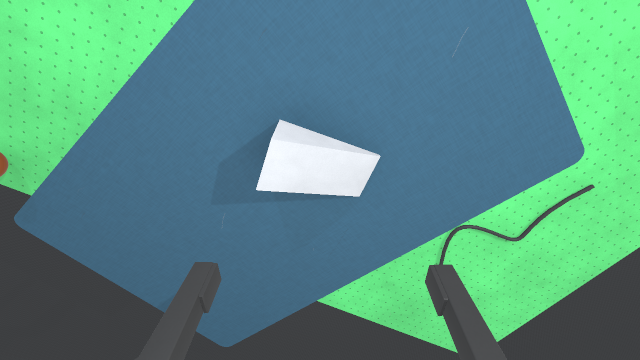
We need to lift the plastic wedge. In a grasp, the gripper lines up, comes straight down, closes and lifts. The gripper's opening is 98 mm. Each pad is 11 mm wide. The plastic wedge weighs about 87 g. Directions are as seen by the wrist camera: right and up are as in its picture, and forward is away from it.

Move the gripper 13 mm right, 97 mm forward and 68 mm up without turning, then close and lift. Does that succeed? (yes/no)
no
